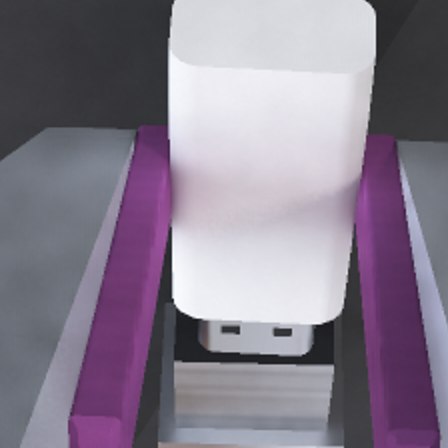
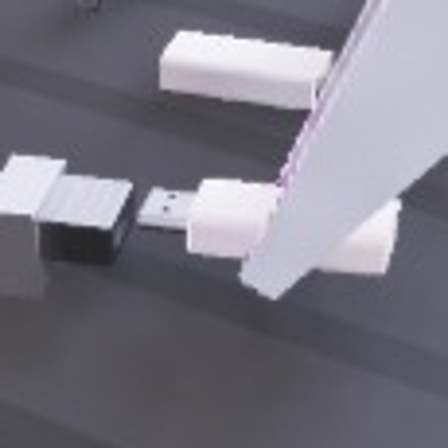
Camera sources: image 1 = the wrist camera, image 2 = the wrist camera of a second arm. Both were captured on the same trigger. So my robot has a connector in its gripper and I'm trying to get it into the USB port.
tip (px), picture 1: [255, 340]
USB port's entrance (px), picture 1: [254, 328]
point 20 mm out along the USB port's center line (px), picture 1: [262, 164]
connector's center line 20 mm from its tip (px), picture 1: [265, 171]
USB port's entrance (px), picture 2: [123, 224]
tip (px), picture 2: [145, 208]
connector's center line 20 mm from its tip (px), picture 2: [292, 226]
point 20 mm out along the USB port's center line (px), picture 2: [268, 242]
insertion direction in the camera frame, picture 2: [-0.96, -0.16, 0.23]
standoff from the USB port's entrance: 3.1 mm
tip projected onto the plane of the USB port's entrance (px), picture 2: [122, 205]
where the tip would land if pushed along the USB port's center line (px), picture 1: [254, 363]

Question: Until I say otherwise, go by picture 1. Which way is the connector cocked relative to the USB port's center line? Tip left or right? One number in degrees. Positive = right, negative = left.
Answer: -0.3

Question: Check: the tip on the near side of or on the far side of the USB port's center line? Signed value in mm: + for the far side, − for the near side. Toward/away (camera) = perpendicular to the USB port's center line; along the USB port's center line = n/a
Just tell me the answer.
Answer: -3.1

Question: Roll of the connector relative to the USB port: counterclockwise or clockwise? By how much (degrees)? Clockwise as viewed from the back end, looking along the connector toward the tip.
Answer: clockwise, 1.5°

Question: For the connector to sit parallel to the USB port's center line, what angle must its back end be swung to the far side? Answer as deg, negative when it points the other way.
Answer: 0.0
